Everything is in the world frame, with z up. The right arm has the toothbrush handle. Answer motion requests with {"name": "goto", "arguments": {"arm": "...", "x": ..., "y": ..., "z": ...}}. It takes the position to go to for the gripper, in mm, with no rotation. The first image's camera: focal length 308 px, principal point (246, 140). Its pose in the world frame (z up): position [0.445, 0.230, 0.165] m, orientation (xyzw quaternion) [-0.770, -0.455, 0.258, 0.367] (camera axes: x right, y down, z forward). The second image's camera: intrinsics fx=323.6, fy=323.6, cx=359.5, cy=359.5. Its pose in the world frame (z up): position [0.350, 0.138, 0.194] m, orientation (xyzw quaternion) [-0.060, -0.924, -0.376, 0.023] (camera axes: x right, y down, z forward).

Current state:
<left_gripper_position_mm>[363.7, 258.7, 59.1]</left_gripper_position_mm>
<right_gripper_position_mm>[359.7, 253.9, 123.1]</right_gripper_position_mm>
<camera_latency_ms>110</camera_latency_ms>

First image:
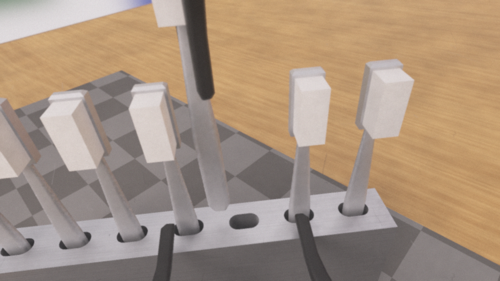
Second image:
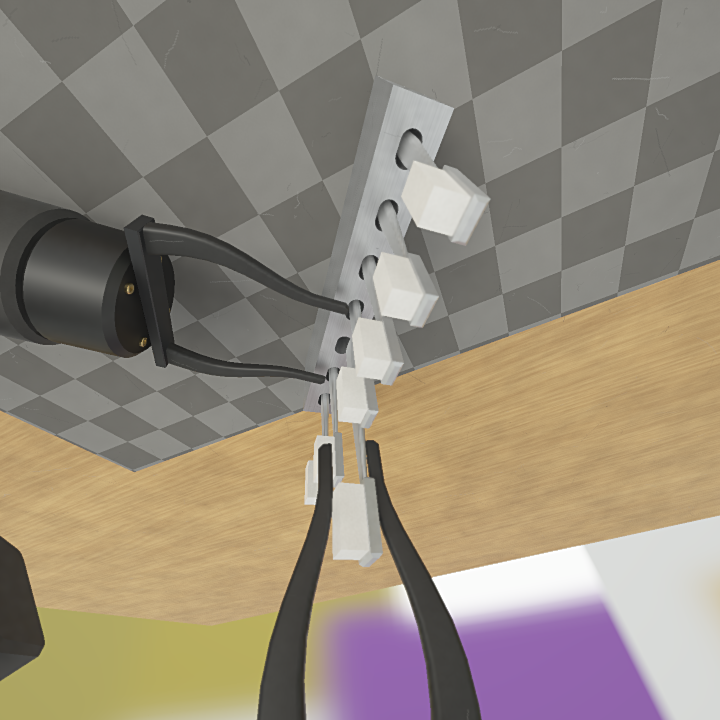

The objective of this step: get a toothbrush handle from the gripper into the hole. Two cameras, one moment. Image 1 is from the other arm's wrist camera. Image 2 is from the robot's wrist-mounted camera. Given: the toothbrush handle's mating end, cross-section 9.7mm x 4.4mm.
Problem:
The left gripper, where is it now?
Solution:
[363.7, 258.7, 59.1]
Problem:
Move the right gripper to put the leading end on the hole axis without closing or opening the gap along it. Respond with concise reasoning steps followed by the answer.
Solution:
Now at [359.7, 253.9, 123.1]
Move by [5.2, 8.7, 0.0]
x: 359.7 + 5.2 = 364.9
y: 253.9 + 8.7 = 262.6
z: 123.1 + 0.0 = 123.1
Final answer: {"name": "goto", "arguments": {"arm": "right", "x": 364.9, "y": 262.6, "z": 123.1}}
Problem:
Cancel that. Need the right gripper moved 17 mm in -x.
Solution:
{"name": "goto", "arguments": {"arm": "right", "x": 342.7, "y": 253.9, "z": 123.1}}
